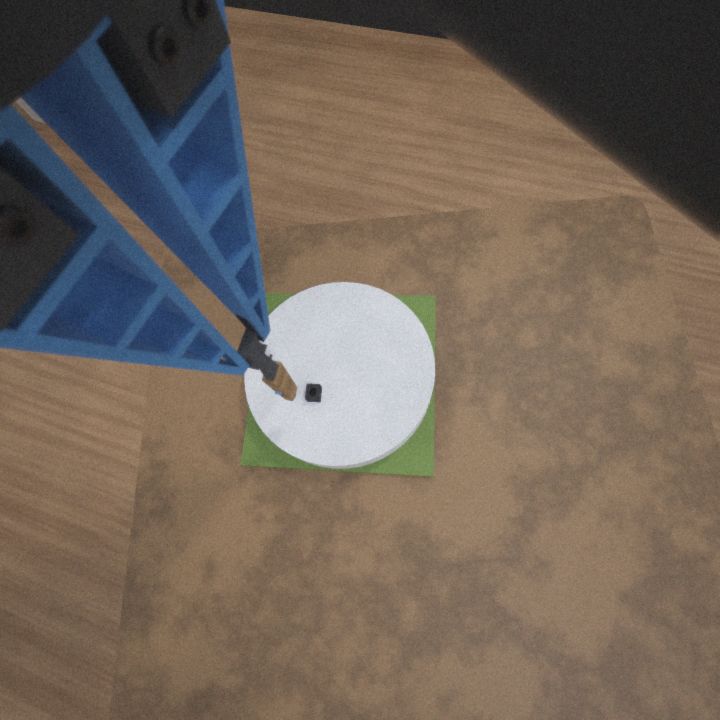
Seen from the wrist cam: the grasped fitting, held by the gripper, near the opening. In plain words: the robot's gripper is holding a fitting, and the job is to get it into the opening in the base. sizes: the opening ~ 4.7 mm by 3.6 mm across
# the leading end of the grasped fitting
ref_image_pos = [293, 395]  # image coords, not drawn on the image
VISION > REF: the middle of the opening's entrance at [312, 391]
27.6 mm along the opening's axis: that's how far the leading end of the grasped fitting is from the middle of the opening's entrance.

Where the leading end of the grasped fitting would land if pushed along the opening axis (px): [304, 407]
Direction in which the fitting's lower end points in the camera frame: [0.09, 0.34, 0.94]
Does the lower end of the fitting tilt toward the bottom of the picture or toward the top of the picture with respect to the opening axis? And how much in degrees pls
1° down
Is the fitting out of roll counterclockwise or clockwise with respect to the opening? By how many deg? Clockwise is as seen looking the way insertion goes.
Unclear from this view: somewhere between 37° clockwise and 4° clockwise. I'd look again from closer, or from another side.
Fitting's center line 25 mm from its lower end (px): [279, 380]
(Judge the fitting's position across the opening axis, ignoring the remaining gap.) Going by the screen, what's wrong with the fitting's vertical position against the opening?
It's low
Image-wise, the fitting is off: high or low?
Low
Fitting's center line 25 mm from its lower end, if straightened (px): [279, 381]
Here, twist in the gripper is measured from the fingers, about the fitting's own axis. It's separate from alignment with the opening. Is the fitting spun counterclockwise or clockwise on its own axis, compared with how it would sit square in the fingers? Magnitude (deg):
Unclear from this view: somewhere between 3° clockwise and 30° counterclockwise. I'd look again from closer, or from another side.
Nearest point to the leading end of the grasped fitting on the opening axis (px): [302, 377]
